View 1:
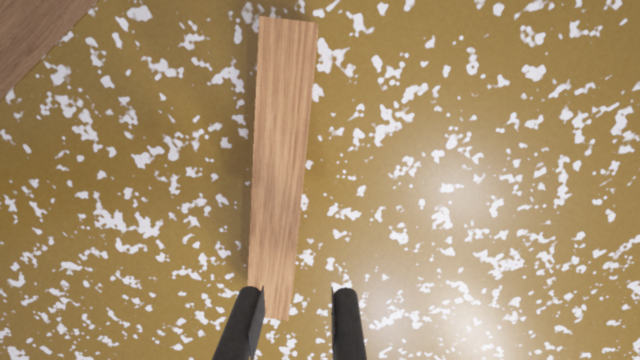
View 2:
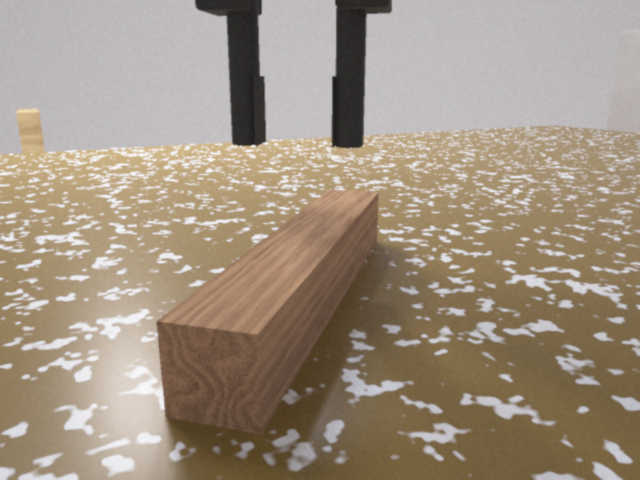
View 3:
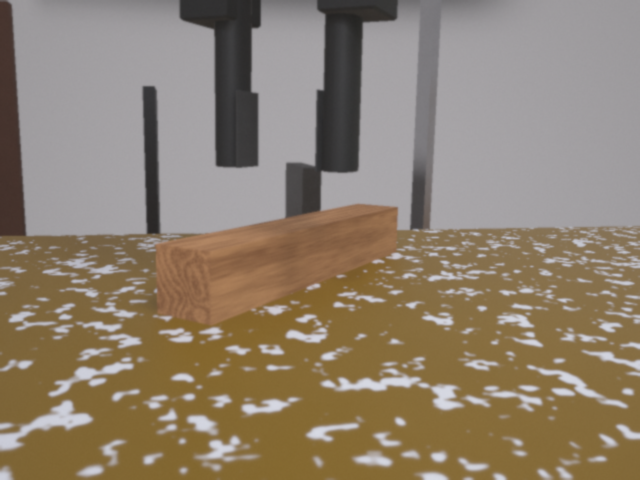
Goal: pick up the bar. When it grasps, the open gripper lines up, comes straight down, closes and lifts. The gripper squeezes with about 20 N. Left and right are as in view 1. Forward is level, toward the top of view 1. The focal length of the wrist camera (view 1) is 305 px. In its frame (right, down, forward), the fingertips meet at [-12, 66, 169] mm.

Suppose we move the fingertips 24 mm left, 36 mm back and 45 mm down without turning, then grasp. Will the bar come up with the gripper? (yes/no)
yes
